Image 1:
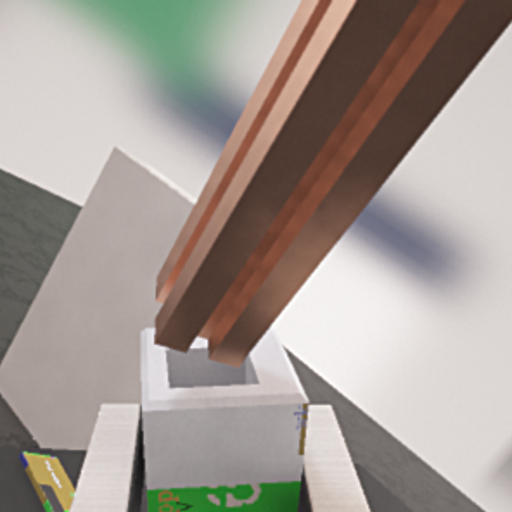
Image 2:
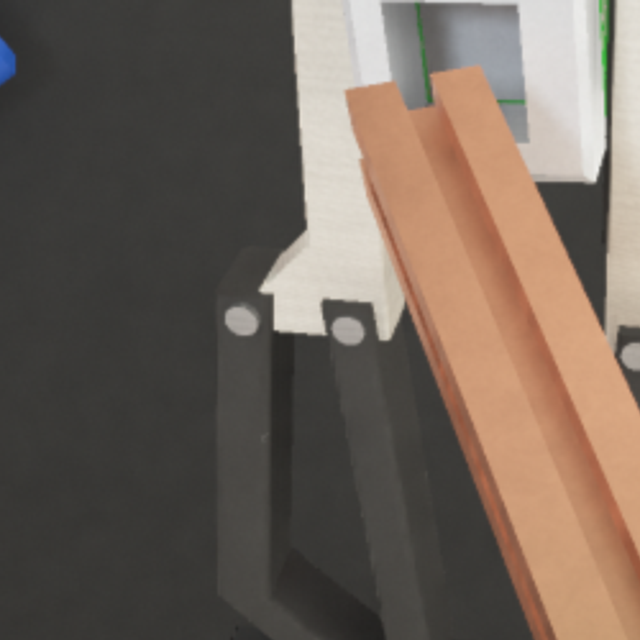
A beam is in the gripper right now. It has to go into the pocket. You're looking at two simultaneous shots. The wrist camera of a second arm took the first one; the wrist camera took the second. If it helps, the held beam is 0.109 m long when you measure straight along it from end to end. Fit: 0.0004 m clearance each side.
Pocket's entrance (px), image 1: [210, 365]
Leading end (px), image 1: [196, 322]
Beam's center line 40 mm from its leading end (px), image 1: [331, 112]
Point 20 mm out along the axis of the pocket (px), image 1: [210, 258]
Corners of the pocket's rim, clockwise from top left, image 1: [165, 349], [246, 345], [260, 384], [168, 388]
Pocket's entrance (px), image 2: [457, 74]
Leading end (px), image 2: [421, 133]
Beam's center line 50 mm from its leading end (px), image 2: [561, 467]
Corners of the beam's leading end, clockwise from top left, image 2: [343, 89], [479, 64], [491, 171], [366, 197]
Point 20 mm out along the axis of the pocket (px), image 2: [424, 121]
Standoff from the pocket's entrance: 10.4 mm
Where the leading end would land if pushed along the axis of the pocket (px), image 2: [438, 108]
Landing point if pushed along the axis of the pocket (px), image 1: [197, 376]
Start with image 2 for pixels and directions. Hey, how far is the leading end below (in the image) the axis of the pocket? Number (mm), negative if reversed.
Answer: 3.9
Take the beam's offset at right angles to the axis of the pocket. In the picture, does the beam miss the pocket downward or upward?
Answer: It misses downward in the picture.
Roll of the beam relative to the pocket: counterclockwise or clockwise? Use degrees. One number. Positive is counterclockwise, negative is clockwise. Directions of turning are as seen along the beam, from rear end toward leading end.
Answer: 1.1
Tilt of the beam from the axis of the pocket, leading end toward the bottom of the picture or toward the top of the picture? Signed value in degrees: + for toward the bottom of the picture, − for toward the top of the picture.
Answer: -24.3
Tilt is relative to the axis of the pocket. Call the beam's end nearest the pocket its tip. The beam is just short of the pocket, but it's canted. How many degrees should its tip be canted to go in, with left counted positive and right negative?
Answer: -21.8°
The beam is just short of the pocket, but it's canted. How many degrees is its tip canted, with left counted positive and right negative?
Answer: +21.8°
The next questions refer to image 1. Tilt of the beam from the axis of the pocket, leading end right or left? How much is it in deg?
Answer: Left, 24.6°
